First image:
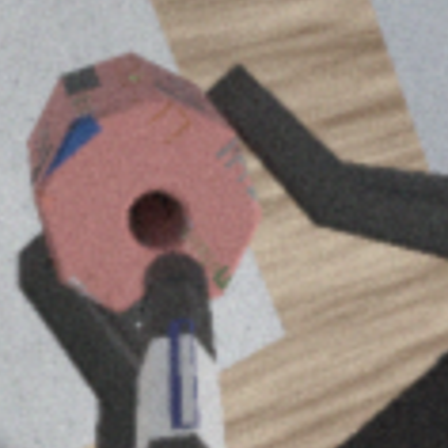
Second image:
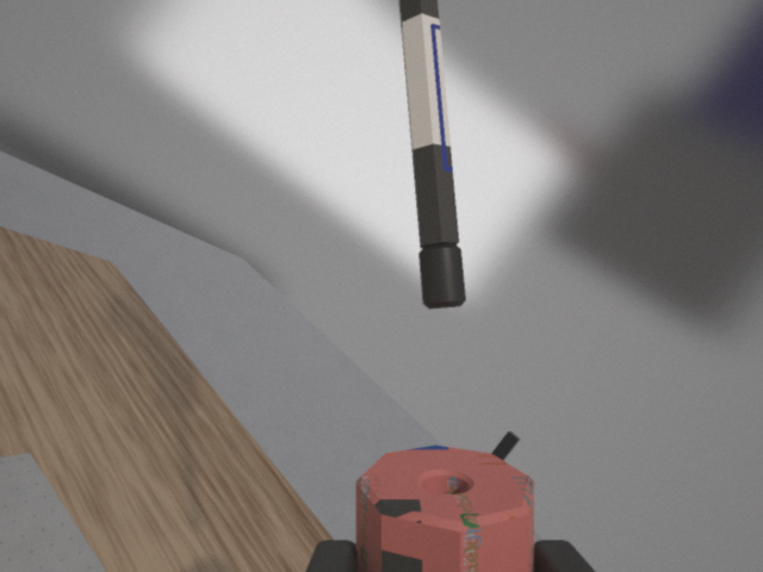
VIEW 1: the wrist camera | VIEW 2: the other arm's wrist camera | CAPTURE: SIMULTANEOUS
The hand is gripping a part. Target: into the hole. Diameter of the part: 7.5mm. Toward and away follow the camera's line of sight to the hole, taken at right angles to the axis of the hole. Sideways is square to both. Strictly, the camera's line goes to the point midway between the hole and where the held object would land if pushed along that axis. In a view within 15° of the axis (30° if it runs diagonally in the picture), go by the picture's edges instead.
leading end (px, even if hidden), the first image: [175, 281]
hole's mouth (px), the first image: [156, 221]
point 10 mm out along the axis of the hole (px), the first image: [165, 243]
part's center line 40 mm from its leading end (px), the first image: [179, 423]
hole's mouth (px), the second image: [445, 481]
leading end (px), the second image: [444, 307]
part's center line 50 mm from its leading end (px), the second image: [420, 29]
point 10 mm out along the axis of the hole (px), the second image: [445, 423]
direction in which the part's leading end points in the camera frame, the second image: [0.08, 1.00, -0.06]
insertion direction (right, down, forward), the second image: [0.00, 1.00, 0.03]
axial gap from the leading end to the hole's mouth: 29 mm
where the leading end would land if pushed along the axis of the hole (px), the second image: [444, 476]
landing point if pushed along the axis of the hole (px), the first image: [147, 210]
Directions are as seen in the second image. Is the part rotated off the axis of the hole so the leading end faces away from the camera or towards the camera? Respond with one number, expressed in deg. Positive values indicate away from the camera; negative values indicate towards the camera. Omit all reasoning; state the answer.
-4
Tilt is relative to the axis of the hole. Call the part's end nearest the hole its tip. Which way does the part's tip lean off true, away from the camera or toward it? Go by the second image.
Toward
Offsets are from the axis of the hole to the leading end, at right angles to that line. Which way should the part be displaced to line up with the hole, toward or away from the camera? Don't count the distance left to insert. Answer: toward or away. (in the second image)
toward
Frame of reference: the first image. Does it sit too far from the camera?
No.
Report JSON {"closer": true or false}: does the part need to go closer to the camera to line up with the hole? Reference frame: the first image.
{"closer": false}
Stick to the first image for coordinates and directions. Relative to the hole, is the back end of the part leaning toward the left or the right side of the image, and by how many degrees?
Toward the left side, 6 degrees
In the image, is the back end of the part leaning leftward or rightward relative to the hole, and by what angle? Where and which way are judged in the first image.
Leftward, 6°
